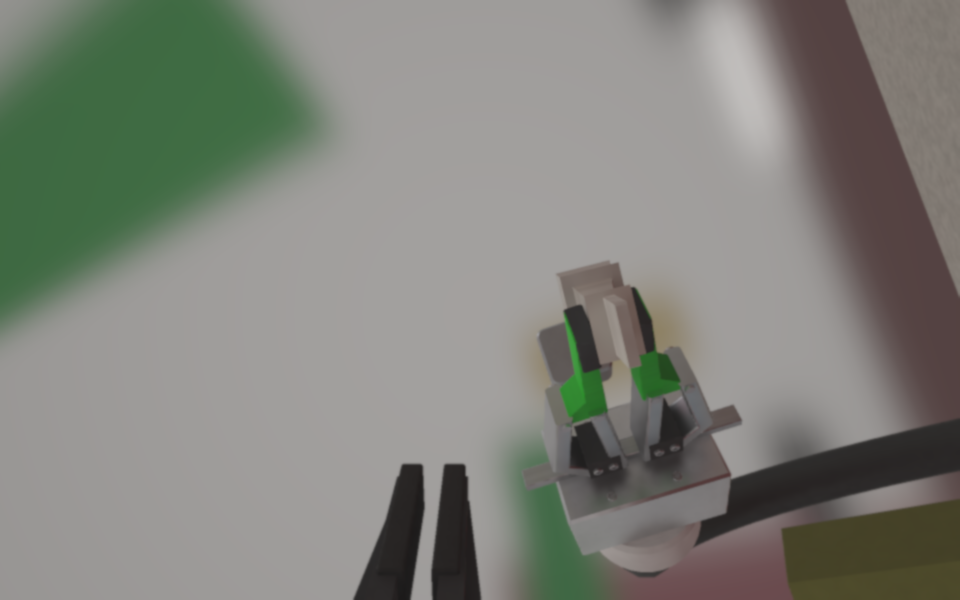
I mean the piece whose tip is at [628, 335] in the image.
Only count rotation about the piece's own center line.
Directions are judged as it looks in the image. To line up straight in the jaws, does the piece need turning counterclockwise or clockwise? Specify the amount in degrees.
counterclockwise, 4.3 deg
